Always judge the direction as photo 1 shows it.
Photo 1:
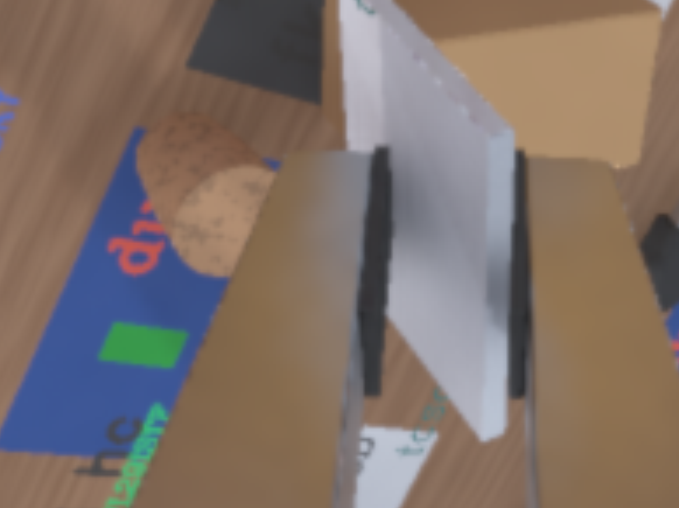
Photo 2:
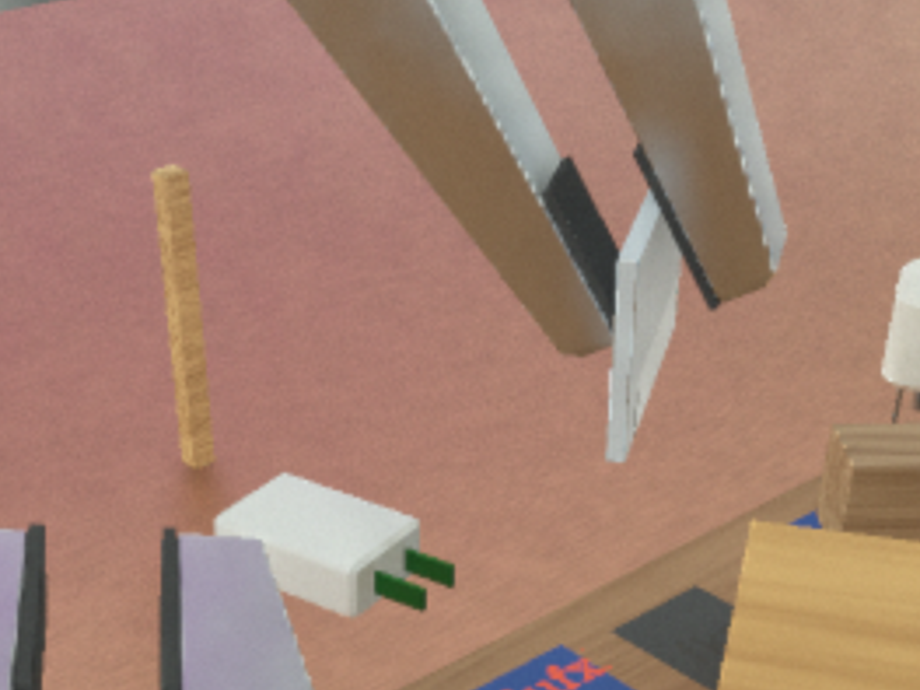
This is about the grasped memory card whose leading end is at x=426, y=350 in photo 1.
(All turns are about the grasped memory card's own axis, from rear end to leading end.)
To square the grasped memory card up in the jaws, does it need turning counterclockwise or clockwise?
Clockwise

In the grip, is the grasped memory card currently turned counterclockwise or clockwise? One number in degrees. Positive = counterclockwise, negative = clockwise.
30
